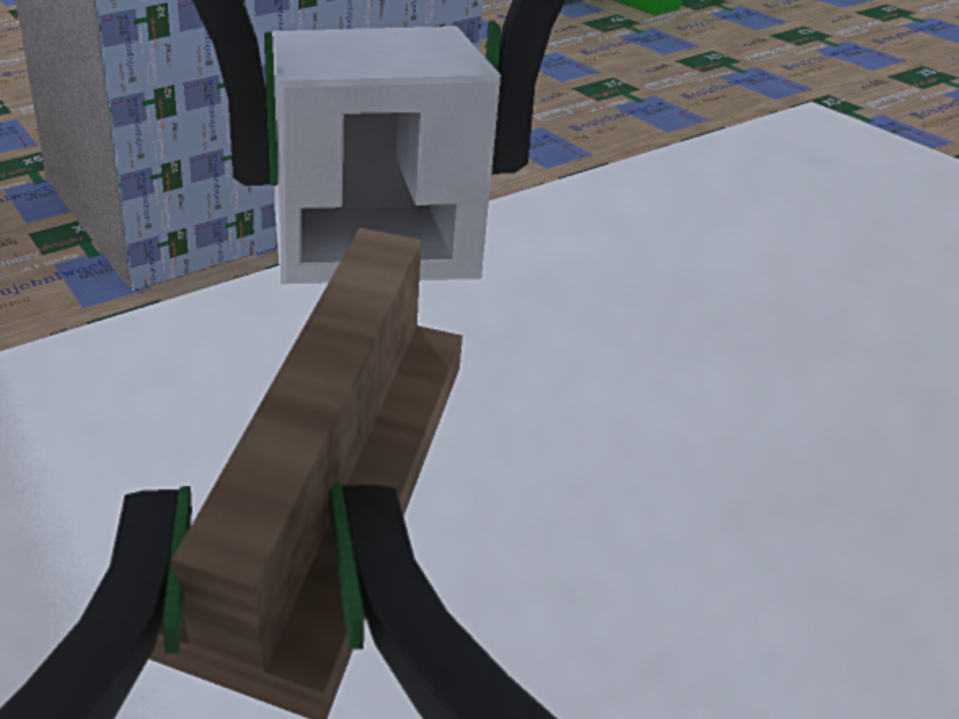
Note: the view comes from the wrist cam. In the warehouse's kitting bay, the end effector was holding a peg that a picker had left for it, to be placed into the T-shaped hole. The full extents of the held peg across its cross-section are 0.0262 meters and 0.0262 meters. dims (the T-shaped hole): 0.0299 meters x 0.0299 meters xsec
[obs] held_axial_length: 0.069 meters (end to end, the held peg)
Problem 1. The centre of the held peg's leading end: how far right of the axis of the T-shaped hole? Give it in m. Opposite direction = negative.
-0.004
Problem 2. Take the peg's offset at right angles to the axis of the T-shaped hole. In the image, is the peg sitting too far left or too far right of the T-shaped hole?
Left
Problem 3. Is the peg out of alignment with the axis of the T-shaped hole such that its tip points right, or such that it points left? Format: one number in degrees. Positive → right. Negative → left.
27
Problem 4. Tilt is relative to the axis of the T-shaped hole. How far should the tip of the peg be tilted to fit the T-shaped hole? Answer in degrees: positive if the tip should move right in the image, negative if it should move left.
-27°
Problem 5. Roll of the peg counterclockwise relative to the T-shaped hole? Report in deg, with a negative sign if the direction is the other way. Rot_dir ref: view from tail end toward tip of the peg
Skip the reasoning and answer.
0
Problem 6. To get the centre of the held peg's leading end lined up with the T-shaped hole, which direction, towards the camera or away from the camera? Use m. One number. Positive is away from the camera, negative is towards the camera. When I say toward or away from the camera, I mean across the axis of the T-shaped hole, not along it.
-0.008
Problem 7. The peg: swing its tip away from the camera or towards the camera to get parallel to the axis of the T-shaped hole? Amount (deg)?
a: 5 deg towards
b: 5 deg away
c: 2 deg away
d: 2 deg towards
b
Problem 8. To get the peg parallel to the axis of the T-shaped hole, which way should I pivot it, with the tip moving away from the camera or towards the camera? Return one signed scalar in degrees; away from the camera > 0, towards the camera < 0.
5
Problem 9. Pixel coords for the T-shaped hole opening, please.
[379, 190]
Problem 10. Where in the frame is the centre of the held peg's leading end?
[388, 295]
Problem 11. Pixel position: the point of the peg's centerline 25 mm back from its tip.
[339, 395]
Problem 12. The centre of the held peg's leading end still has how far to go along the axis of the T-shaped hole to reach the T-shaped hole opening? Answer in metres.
0.027 m
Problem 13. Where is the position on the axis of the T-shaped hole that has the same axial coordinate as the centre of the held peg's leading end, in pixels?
[399, 249]
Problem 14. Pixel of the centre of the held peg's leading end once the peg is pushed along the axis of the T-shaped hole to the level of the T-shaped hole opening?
[370, 232]
